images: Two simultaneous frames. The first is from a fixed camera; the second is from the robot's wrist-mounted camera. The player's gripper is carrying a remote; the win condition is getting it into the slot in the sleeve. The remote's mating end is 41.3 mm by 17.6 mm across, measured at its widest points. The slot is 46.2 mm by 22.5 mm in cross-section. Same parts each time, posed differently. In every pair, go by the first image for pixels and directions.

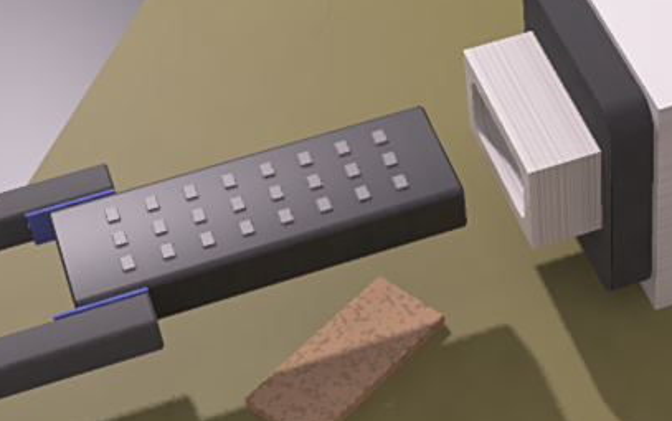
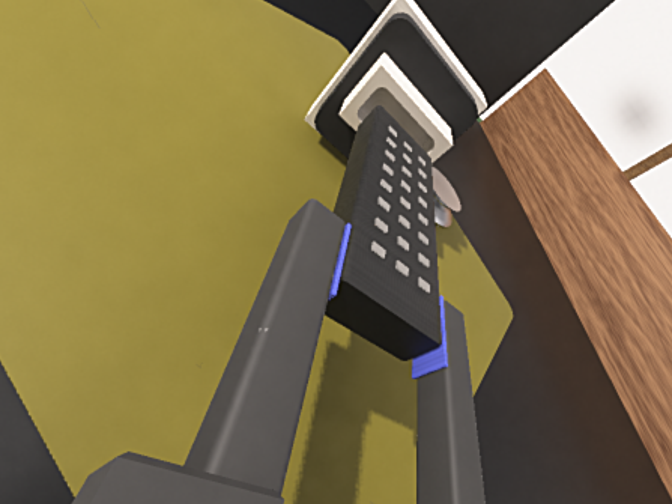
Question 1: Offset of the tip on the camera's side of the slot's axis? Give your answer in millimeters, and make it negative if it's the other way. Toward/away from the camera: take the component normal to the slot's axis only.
0

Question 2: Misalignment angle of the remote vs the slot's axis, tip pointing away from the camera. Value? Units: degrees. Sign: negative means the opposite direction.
0.0

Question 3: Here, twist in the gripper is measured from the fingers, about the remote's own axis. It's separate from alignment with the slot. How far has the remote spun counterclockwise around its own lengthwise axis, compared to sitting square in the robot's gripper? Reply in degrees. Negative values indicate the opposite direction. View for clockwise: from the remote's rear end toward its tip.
0.0
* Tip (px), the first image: [444, 164]
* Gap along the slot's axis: 17 mm

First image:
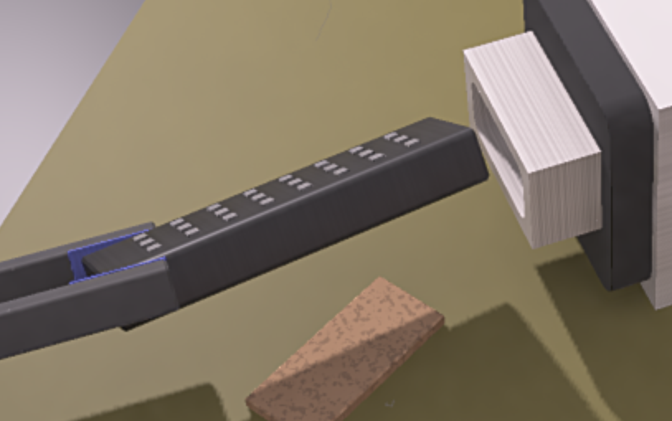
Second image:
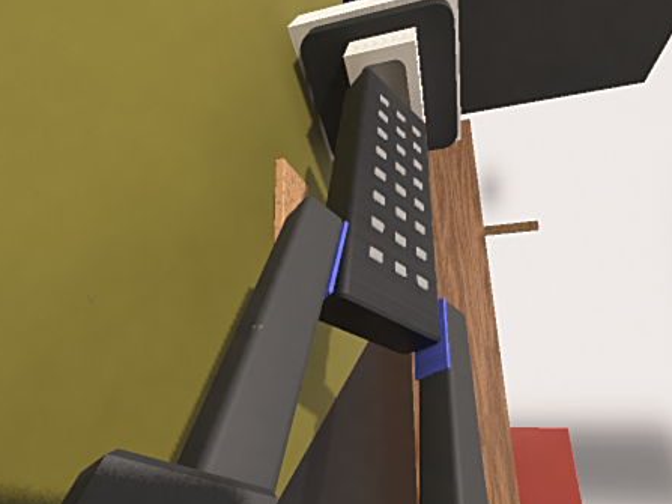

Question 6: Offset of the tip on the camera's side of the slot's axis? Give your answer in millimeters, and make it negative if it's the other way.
-4

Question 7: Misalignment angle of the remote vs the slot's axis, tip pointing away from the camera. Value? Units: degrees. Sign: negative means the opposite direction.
+5.8

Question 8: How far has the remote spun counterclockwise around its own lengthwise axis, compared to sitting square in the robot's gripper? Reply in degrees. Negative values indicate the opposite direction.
-0.5
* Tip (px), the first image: [460, 146]
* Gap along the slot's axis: 11 mm
